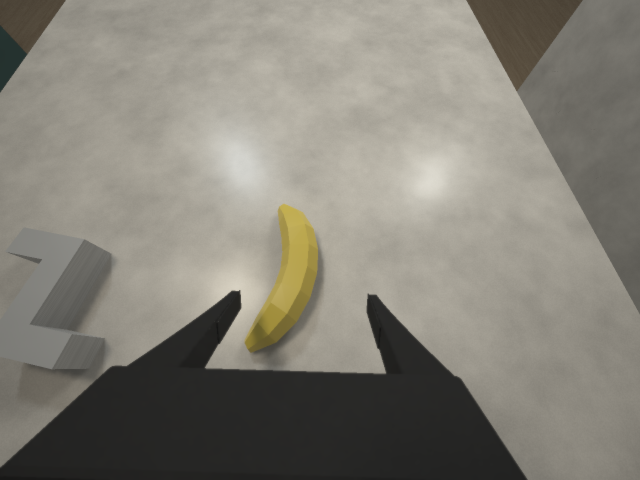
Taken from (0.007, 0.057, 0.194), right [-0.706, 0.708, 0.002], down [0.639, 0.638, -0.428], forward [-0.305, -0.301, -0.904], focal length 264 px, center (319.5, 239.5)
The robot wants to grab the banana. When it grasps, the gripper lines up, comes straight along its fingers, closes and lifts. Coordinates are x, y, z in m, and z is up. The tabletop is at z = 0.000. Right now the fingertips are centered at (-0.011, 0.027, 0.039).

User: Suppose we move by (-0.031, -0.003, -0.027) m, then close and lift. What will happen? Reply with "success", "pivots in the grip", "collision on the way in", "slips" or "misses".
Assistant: collision on the way in

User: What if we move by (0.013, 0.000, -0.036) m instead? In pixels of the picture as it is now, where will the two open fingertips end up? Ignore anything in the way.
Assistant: (239, 324) and (346, 327)
